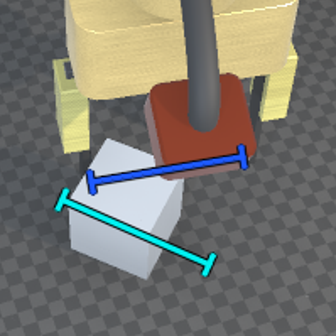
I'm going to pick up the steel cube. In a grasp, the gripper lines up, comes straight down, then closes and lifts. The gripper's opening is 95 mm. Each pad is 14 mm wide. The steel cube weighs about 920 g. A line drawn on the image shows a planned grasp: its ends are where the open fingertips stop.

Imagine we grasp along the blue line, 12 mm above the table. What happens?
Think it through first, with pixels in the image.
Open fingertips: [91, 182] and [242, 156]
Way in: clear.
The fingers overlap it by 37 mm from their tips.
They only catch its edge, so the first finger pushes it aside.
Answer: A finger catches its edge, and pushes it aside.
